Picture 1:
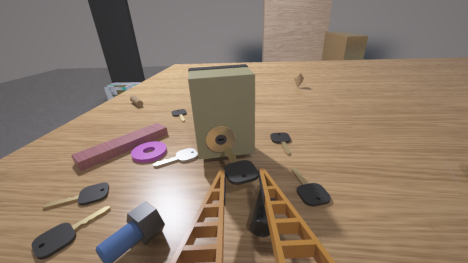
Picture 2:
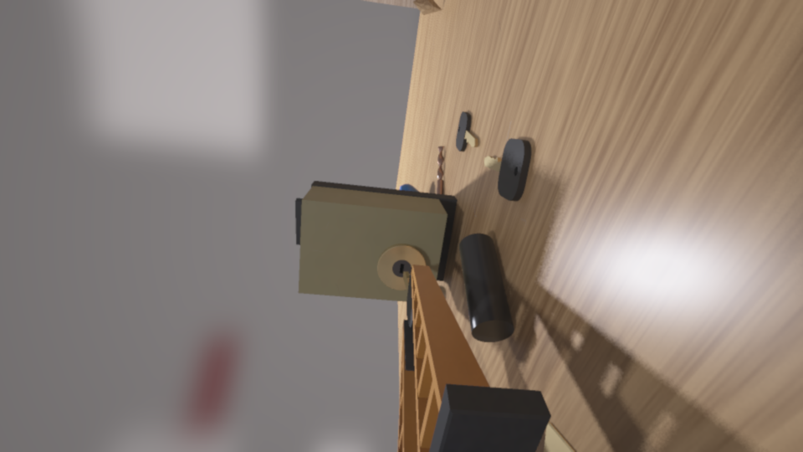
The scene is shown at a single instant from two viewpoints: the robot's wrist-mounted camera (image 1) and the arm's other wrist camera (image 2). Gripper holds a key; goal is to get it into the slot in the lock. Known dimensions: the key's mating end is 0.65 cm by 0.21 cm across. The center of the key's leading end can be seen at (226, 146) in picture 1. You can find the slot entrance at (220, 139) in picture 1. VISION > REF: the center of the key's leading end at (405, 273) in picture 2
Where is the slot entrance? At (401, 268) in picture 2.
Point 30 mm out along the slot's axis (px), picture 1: (224, 154)
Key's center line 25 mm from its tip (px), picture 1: (234, 160)
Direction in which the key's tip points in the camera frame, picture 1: [-0.33, -0.44, 0.84]
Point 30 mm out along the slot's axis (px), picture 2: (404, 291)
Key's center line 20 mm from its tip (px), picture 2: (408, 282)
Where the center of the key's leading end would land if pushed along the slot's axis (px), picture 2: (403, 263)
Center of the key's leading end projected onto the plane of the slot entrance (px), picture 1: (224, 140)
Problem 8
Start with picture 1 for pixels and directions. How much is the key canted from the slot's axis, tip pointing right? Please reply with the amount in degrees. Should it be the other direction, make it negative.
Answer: -10
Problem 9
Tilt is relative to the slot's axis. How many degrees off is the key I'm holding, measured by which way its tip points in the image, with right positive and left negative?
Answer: -10°
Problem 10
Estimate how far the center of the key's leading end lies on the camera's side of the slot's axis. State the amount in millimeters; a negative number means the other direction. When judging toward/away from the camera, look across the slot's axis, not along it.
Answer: -1.3
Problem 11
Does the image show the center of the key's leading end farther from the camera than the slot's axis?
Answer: Yes
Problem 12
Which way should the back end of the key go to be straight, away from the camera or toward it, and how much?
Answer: Toward the camera, 3 degrees.
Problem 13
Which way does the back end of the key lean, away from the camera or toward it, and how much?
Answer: Away from the camera, 3 degrees.
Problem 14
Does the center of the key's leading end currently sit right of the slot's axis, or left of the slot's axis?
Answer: Right
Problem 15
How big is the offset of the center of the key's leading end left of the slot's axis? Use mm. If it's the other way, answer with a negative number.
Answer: -3.7
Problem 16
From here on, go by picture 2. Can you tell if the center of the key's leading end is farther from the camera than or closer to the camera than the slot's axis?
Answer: Closer
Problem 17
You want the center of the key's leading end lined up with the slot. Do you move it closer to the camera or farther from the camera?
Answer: Farther
